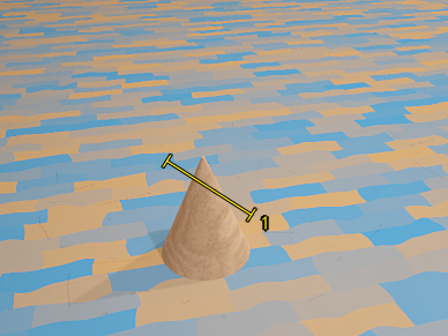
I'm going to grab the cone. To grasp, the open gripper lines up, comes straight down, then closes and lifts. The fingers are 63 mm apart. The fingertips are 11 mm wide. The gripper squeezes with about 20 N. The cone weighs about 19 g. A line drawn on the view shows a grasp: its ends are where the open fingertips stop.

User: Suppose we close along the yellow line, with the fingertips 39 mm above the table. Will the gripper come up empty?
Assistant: No.
